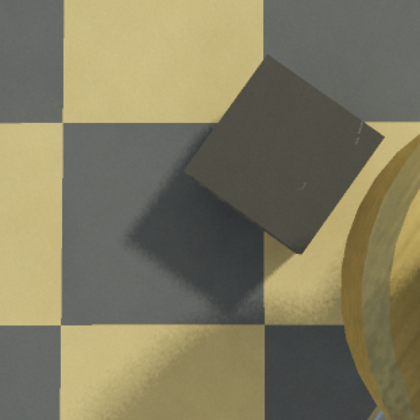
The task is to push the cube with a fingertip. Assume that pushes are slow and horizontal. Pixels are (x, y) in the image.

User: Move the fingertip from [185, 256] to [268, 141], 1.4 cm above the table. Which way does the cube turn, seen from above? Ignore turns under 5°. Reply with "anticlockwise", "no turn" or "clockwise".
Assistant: clockwise
